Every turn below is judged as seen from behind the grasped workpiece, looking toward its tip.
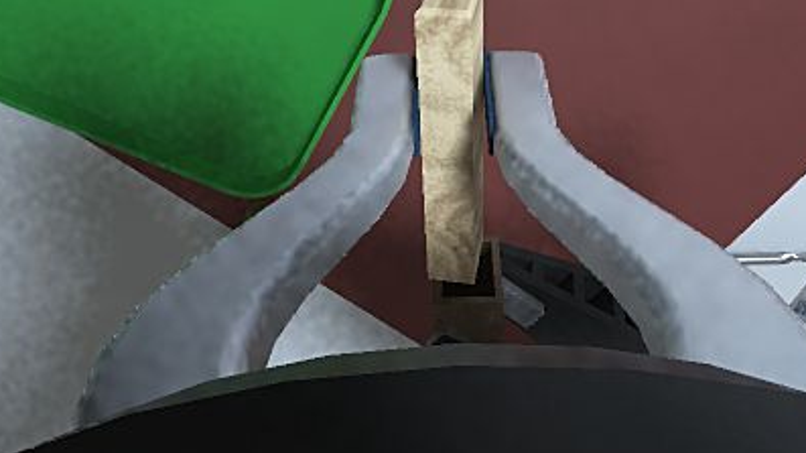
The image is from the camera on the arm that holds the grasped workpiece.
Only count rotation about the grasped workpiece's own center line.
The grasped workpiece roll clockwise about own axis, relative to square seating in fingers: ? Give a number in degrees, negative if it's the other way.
11
